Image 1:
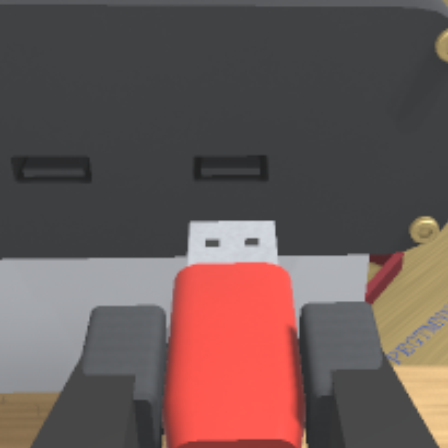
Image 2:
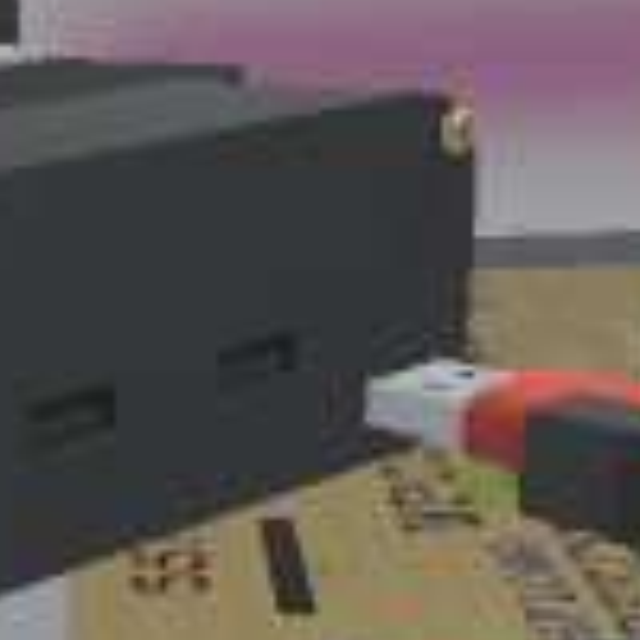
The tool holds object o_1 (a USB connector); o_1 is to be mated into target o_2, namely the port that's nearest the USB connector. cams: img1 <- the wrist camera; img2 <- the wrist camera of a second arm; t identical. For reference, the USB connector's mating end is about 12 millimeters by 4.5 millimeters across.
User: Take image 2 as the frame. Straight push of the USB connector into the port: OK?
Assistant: Yes. It's lined up and straight, so guide it straight in.
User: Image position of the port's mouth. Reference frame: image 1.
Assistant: [230, 169]
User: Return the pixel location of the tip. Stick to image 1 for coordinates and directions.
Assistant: [232, 233]
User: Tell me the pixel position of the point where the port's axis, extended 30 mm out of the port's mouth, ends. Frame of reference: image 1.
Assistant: [231, 279]
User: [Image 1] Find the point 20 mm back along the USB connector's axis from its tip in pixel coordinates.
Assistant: [233, 323]
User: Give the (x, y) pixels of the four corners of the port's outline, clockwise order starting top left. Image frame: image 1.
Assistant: [191, 155], [269, 155], [268, 182], [193, 182]
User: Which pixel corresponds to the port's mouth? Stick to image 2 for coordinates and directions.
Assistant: [259, 360]
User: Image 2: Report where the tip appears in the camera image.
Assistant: [402, 391]
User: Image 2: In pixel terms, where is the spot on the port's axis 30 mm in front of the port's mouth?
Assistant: [494, 410]
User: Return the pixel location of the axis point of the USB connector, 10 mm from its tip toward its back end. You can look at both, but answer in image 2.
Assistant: [487, 409]
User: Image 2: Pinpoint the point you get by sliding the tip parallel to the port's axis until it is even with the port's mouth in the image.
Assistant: [259, 360]
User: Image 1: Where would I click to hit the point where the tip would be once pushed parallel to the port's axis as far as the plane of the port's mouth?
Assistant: [231, 169]
